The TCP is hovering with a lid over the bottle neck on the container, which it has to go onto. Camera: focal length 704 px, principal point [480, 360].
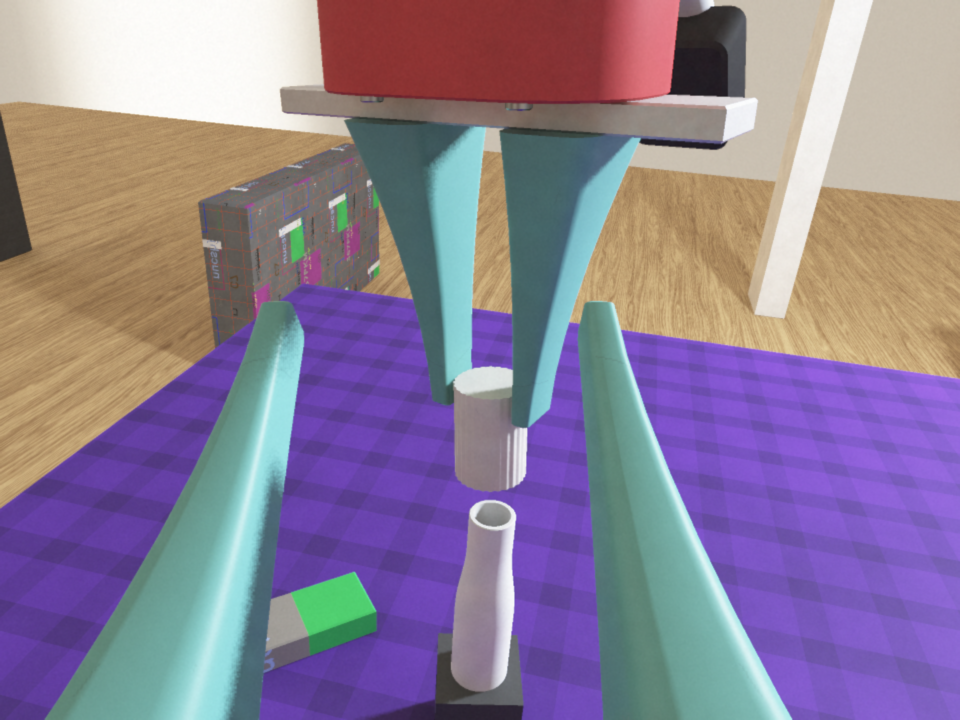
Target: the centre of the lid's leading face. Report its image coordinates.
[490, 471]

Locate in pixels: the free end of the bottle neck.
[492, 514]

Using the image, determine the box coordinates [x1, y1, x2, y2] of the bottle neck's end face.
[469, 499, 515, 529]

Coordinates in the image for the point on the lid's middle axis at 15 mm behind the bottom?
[490, 422]

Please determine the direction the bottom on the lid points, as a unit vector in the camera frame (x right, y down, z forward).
[0.00, 0.91, 0.41]

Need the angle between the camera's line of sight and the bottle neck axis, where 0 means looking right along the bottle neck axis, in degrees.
51

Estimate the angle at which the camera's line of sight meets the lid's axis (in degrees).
57

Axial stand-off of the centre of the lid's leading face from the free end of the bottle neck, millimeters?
10.9 mm

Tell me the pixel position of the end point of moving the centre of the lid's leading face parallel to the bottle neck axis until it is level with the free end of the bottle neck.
[487, 503]

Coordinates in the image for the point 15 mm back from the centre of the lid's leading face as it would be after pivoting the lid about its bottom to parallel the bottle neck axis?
[494, 423]

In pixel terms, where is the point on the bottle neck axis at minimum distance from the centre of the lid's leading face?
[495, 481]

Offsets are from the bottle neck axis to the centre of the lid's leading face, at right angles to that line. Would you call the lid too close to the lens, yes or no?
No

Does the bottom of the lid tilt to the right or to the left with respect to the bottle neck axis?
right
